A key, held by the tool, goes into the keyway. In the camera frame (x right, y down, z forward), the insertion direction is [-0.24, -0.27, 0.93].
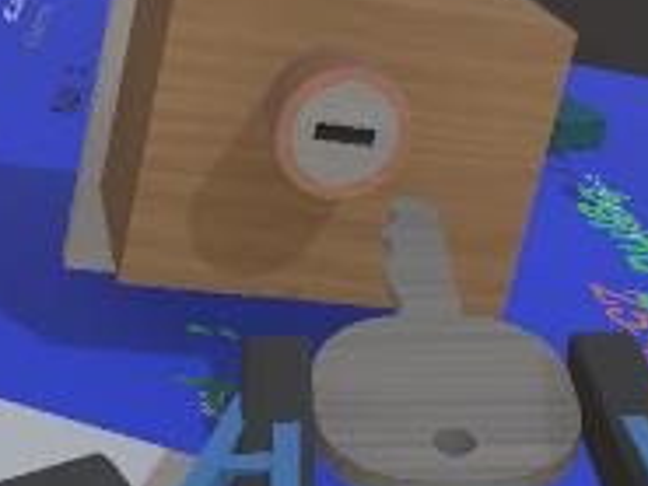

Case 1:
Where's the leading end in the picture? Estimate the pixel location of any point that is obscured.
[403, 202]
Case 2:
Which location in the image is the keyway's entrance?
[344, 134]
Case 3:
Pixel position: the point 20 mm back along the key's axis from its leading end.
[421, 293]
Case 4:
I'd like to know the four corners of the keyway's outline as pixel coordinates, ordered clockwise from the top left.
[316, 121], [376, 129], [372, 146], [313, 138]
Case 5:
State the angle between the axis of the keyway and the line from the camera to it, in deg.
25
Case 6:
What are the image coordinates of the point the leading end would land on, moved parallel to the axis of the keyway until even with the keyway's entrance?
[399, 197]
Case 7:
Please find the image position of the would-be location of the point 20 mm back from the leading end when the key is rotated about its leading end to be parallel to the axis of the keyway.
[453, 275]
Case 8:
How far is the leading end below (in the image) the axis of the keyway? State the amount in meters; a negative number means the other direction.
0.0091
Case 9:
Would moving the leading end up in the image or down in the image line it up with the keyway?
up
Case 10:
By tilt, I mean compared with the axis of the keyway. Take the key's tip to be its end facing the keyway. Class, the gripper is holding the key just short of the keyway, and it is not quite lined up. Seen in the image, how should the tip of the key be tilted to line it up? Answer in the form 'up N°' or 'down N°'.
down 6°
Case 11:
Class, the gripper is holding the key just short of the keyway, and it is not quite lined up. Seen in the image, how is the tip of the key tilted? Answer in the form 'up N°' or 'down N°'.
up 6°
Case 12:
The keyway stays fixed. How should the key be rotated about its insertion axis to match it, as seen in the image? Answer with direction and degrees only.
clockwise 12 degrees
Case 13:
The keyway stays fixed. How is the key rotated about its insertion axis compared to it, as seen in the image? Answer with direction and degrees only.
counterclockwise 12 degrees
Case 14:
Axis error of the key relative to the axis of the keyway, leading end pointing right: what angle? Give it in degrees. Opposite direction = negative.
10
